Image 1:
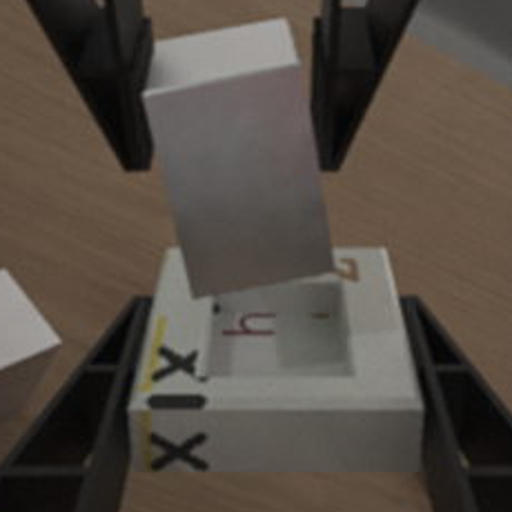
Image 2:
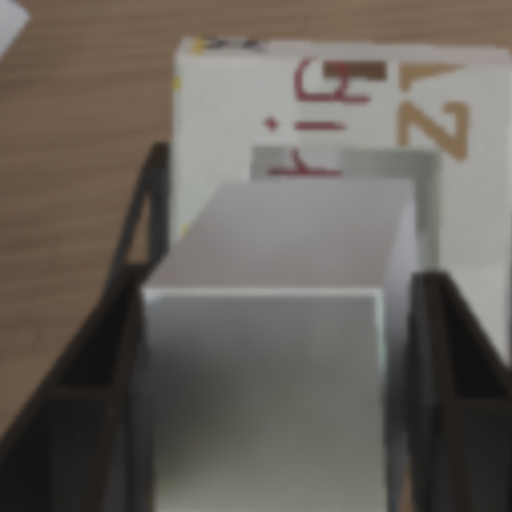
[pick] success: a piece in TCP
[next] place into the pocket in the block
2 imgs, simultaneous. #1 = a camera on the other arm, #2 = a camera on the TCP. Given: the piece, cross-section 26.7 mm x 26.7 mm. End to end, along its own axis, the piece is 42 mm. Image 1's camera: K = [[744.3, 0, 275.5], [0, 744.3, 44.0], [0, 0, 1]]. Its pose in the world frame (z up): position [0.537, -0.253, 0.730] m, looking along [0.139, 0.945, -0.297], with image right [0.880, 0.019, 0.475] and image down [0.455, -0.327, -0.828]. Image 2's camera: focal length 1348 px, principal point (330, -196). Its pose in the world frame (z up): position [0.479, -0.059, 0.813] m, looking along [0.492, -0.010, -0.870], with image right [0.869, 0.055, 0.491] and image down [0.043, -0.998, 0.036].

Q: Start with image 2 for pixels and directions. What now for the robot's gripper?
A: Tilt the piece's rear end 9° right, pivoting on its tip. Roll it 5° clockwise, as seen from its rear end. Shift the piece 2.9 mm right and 1.7 mm away from the camera. Then push it straight in.

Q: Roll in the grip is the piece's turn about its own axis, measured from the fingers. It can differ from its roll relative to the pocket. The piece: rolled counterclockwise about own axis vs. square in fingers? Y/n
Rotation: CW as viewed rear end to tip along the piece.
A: Yes

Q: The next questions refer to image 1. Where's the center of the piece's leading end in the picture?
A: (260, 246)

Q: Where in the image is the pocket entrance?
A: (275, 322)

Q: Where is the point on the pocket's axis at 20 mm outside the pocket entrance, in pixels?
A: (275, 239)

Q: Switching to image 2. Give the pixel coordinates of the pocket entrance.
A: (341, 244)

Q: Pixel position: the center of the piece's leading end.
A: (323, 275)

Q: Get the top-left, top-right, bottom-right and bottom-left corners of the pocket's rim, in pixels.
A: (251, 147), (437, 153), (430, 340), (244, 334)

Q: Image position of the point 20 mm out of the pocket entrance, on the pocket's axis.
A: (345, 292)

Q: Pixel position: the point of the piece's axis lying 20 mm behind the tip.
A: (299, 332)

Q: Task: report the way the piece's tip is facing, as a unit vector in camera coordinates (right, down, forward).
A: [0.14, -0.01, 0.99]

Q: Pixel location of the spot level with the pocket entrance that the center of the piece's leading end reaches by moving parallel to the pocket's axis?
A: (321, 233)

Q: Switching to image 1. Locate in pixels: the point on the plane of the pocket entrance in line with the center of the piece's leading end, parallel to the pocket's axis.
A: (260, 318)

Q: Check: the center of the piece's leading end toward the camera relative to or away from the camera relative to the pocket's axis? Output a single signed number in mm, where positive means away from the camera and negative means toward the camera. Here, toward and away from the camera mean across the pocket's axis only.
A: 1.5

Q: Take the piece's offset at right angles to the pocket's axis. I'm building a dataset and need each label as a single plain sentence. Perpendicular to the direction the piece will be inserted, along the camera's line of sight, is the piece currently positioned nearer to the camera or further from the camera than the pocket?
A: It is positioned further from the camera.
